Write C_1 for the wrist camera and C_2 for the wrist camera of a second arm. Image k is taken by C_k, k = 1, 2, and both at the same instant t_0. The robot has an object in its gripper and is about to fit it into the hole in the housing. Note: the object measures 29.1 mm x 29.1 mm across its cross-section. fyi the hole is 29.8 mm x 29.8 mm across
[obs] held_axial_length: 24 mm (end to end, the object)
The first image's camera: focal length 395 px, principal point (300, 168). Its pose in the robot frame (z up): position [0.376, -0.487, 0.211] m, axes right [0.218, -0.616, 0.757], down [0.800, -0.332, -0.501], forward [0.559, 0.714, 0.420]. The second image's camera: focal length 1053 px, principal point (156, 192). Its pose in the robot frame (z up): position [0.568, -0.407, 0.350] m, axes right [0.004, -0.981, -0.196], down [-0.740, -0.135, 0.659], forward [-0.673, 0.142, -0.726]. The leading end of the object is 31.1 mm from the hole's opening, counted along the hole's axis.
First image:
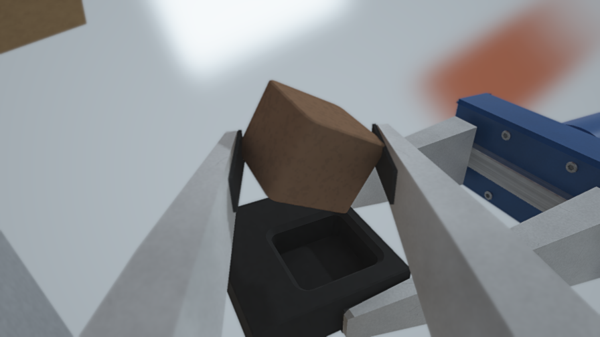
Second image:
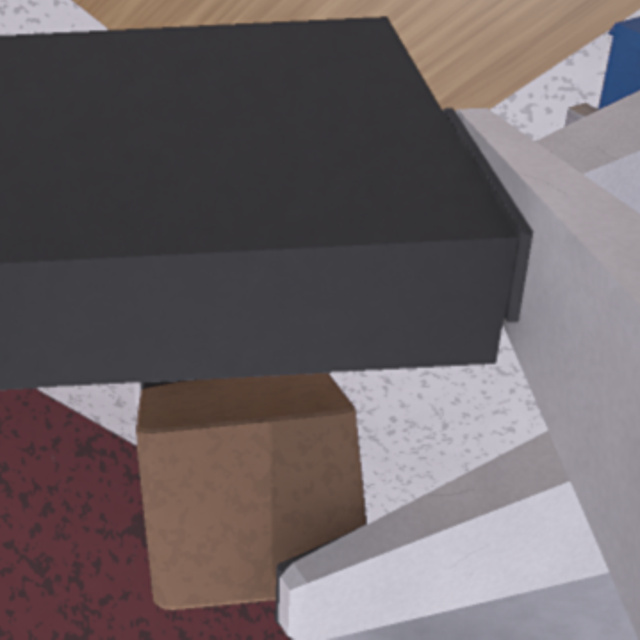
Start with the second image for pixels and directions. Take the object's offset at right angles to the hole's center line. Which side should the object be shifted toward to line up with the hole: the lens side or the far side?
the lens side
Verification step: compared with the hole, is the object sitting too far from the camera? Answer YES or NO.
YES
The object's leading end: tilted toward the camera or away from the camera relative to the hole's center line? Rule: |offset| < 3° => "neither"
Away
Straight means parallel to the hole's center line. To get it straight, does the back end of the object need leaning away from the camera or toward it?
Away from the camera
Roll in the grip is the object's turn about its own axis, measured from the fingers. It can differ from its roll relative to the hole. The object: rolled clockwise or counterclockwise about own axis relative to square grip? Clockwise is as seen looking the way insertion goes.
Counterclockwise
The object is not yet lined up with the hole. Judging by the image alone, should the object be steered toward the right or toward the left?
Toward the right
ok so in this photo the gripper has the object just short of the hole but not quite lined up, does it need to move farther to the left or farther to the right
farther to the right
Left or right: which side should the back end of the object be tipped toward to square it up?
Left
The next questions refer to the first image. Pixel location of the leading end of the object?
(291, 180)
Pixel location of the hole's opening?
(322, 244)
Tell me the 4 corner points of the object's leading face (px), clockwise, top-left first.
(236, 147), (307, 165), (348, 214), (269, 200)
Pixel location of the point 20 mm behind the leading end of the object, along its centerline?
(321, 123)
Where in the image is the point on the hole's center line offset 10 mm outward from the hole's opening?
(322, 222)
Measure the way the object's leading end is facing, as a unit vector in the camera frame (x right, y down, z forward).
[-0.45, 0.83, 0.33]
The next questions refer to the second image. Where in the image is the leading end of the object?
(239, 395)
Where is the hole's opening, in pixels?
(246, 262)
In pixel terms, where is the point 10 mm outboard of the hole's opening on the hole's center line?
(245, 328)
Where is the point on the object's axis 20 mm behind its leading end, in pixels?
(253, 534)
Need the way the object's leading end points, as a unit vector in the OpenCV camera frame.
[-0.10, -0.99, -0.02]
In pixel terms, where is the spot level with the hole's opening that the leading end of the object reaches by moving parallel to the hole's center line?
(239, 212)
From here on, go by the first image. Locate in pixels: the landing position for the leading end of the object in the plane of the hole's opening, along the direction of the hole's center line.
(295, 255)
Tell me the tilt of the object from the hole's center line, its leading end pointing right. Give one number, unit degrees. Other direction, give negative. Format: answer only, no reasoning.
-28
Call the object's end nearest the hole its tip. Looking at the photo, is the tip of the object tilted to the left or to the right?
To the left.
